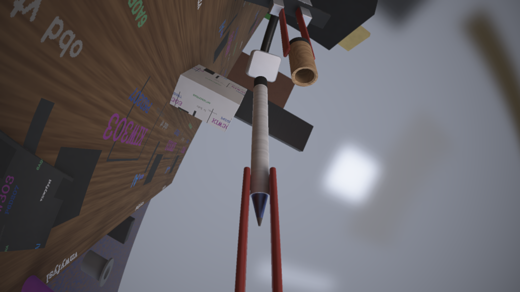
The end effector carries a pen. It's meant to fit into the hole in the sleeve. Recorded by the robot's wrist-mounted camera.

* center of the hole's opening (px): x=304, y=77
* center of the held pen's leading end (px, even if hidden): x=260, y=80
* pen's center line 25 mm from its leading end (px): x=260, y=101
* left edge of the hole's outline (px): x=294, y=77
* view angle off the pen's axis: 37.8 degrees
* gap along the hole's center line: 4.9 mm
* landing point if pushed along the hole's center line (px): x=260, y=76

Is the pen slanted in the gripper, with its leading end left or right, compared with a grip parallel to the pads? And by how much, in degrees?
0.2 degrees left

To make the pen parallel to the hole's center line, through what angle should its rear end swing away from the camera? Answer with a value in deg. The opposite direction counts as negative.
+4.6

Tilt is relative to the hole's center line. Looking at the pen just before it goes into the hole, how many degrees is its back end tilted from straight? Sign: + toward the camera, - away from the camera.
+4.6°
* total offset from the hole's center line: 35.6 mm
